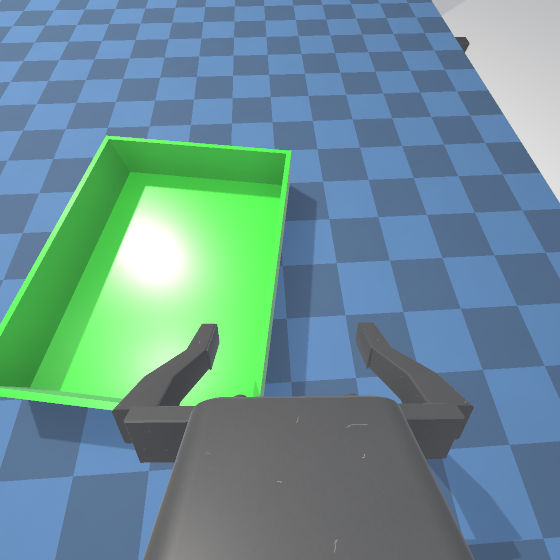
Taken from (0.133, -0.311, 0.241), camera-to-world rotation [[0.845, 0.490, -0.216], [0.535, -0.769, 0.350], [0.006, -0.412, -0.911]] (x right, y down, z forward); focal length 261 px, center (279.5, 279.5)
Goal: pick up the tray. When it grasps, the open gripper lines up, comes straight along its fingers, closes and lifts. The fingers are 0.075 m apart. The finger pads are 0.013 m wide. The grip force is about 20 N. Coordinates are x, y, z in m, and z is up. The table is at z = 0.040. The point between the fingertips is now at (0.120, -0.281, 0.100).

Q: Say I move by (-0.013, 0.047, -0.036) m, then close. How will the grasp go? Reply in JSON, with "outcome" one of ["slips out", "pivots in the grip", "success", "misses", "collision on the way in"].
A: {"outcome": "success"}

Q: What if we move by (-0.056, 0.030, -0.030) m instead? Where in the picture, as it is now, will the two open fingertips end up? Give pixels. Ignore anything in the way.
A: (192, 267) and (294, 266)

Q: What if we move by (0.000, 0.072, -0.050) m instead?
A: (285, 273) and (377, 272)

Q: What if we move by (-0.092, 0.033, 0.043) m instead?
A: (97, 165) and (244, 164)

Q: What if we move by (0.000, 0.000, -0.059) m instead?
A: (235, 350) and (335, 350)

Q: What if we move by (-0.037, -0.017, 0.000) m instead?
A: (146, 323) and (282, 322)

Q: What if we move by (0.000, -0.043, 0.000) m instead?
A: (163, 406) and (317, 405)

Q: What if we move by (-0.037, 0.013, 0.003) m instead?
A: (180, 279) and (308, 278)

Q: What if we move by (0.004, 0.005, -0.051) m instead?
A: (242, 346) and (345, 345)
